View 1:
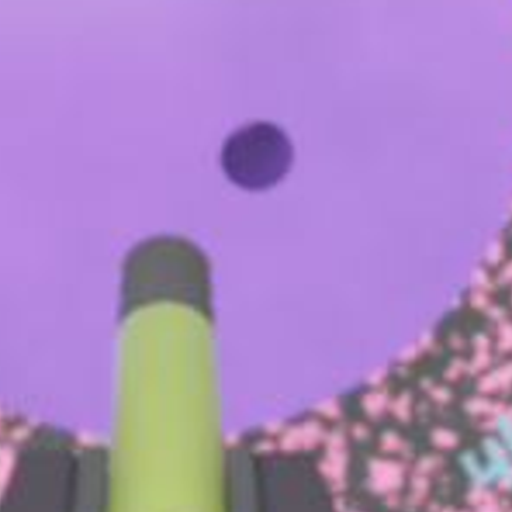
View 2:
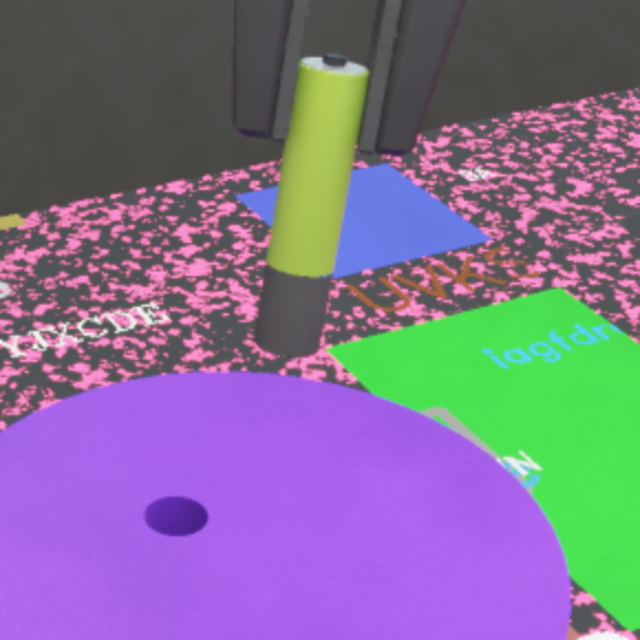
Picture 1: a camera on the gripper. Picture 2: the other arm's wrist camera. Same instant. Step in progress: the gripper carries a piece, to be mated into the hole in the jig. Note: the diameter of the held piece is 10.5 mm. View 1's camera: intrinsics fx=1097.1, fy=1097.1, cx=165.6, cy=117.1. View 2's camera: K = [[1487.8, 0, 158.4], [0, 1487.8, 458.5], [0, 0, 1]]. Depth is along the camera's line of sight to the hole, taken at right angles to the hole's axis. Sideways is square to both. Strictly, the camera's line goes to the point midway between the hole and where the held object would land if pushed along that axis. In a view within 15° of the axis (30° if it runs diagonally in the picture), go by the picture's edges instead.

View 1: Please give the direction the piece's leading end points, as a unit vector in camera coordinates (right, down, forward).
[0.00, -0.45, 0.89]
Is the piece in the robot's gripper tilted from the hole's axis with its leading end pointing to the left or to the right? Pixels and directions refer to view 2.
left
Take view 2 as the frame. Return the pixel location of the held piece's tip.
[286, 346]
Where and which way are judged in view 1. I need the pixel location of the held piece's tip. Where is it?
[166, 270]
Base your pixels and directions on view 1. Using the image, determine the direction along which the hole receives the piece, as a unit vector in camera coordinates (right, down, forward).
[-0.09, -0.27, 0.96]
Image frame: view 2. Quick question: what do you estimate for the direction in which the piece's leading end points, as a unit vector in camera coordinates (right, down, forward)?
[-0.12, 0.89, 0.43]
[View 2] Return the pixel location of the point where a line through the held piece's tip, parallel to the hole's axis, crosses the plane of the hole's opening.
[272, 512]
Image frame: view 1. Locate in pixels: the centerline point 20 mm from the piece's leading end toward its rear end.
[165, 384]
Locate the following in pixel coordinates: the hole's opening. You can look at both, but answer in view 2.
[176, 516]
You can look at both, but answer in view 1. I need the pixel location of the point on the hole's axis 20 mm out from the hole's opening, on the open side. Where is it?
[283, 203]
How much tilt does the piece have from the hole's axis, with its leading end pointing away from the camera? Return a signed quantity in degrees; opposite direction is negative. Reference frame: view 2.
-11
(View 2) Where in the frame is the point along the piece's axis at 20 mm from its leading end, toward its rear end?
[306, 224]
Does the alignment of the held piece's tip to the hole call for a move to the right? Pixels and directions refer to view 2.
no
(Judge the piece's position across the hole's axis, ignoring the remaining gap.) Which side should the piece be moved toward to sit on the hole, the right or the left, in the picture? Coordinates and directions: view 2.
left
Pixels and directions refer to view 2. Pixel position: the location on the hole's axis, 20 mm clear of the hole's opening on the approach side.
[179, 419]
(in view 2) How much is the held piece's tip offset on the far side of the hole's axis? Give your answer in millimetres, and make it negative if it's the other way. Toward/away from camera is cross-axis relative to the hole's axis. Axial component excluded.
3
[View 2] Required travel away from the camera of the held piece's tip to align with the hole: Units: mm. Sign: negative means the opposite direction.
-3
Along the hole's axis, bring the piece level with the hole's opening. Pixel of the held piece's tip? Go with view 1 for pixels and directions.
[146, 177]
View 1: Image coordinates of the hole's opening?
[257, 156]
